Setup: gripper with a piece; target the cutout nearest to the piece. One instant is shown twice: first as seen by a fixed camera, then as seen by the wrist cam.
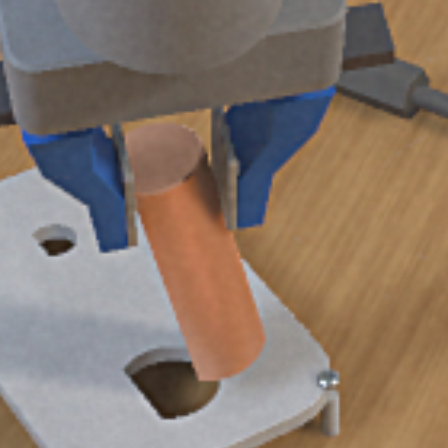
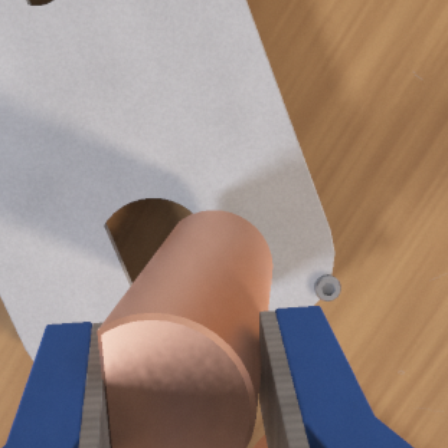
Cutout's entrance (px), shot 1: (169, 382)
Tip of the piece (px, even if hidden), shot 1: (218, 345)
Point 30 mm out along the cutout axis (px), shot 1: (159, 298)
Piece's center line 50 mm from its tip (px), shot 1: (170, 209)
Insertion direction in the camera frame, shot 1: [-0.02, 0.71, 0.70]
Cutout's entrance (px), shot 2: (153, 254)
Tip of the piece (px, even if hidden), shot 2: (215, 265)
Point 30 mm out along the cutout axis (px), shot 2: (150, 290)
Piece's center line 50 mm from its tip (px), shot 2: (179, 354)
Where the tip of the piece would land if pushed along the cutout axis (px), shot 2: (212, 254)
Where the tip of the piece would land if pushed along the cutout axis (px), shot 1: (221, 374)
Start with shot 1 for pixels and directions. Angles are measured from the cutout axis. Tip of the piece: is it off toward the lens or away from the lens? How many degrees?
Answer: Away from the lens, 2°
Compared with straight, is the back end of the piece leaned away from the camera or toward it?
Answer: Toward the camera
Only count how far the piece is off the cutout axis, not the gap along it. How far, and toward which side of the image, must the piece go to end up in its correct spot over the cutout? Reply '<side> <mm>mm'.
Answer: left 13.6mm
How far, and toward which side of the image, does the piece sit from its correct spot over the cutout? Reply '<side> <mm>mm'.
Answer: right 13.6mm
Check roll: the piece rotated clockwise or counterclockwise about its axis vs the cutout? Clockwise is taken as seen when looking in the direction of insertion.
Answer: Clockwise
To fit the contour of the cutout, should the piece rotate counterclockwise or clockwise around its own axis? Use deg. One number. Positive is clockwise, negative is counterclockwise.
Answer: -18
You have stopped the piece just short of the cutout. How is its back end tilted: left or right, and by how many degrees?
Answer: Left, 10°
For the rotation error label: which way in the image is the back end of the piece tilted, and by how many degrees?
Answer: Left, 10°
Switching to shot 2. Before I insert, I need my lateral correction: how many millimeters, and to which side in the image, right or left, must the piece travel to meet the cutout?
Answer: 13.6 mm, left
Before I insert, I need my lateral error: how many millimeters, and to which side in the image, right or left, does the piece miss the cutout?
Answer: 13.6 mm, right
